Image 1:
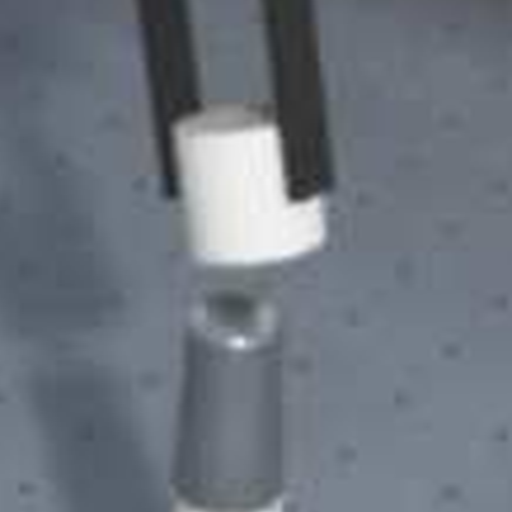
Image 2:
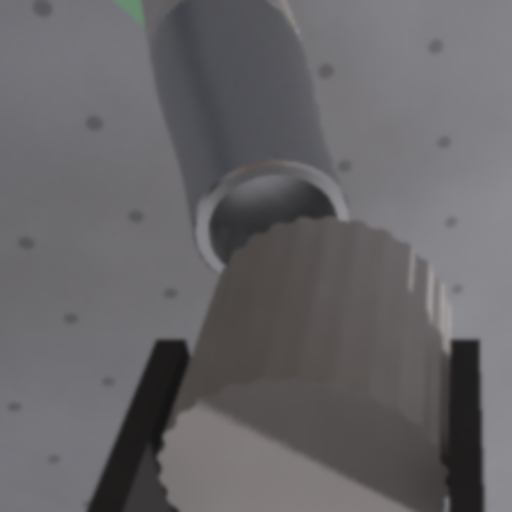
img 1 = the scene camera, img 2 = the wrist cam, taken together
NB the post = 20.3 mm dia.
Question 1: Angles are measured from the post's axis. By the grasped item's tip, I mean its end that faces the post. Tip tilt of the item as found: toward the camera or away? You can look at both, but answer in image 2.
As found, the tip is tilted 10° away from the camera.
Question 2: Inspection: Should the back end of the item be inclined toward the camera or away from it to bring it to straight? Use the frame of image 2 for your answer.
The back end should be inclined 10° away from the camera.
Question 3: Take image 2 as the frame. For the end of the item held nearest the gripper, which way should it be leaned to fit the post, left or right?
right
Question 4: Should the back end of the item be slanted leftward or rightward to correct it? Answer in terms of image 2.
It should be slanted rightward.
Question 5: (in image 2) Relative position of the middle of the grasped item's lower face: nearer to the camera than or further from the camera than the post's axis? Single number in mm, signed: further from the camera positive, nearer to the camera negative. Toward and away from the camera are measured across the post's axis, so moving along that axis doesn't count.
0.0
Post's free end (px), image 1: (235, 316)
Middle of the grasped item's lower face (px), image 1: (256, 245)
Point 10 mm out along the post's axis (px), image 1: (237, 274)
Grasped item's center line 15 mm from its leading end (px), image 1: (247, 172)
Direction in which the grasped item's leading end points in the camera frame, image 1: [0.17, 0.96, 0.24]
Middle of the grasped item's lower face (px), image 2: (334, 319)
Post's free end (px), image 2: (274, 230)
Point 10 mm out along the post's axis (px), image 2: (288, 281)
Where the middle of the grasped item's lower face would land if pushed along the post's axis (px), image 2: (304, 222)
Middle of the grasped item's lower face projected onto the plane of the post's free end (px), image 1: (252, 322)
